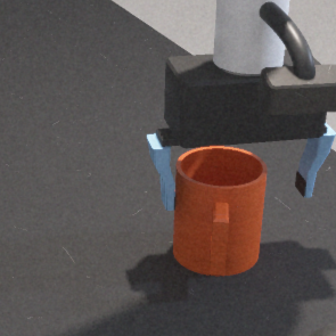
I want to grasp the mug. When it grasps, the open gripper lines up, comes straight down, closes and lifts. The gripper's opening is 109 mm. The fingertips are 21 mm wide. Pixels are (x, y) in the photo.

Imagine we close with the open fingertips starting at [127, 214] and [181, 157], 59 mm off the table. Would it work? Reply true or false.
false
